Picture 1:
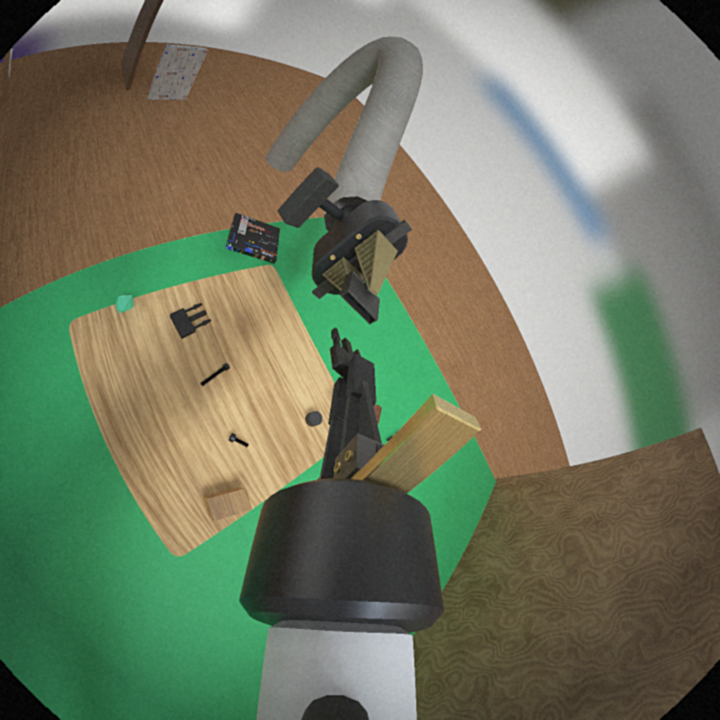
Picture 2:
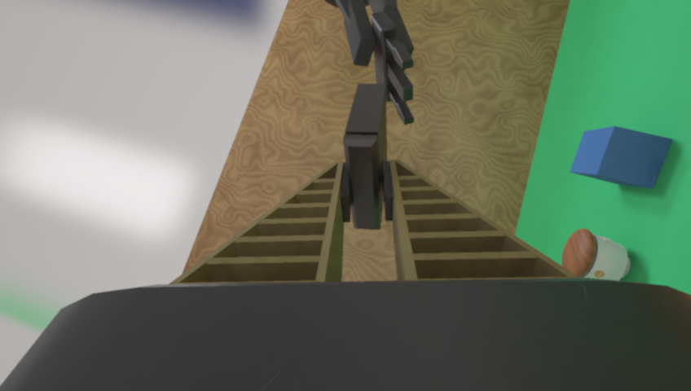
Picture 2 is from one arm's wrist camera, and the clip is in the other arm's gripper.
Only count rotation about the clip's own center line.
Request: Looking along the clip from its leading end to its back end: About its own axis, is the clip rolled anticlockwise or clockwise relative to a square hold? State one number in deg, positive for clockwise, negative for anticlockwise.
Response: -21

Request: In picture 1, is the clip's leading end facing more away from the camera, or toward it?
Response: Away

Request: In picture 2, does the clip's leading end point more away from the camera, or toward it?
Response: Toward
